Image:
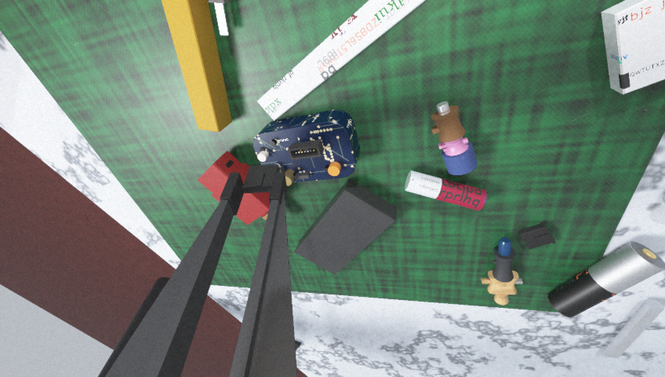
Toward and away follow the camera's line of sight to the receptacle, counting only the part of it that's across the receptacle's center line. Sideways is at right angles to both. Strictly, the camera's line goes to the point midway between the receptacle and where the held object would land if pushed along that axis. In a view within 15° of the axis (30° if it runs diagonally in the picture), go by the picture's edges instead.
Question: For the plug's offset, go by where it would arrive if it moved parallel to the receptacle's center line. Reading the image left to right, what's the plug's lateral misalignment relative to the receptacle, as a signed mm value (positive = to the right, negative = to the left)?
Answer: -14 mm
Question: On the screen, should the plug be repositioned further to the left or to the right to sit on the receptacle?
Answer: It should be repositioned further to the right.
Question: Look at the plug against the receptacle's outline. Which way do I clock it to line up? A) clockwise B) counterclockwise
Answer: B
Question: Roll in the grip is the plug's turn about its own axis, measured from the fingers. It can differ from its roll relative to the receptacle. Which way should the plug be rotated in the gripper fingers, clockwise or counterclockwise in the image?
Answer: Clockwise
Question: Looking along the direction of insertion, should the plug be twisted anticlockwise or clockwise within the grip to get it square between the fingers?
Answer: clockwise
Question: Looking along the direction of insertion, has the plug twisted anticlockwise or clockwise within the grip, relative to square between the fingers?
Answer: anticlockwise
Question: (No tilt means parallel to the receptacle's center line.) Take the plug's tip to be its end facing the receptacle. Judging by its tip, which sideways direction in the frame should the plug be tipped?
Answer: Right
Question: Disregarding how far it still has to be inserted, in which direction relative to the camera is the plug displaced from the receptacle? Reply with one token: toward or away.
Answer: away
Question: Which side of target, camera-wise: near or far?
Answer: Far.
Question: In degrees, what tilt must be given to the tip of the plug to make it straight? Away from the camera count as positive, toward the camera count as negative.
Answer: +7°
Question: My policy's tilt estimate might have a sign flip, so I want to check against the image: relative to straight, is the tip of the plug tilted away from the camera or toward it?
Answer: The tip is tilted toward the camera.
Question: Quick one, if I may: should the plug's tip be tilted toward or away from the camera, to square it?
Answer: Away
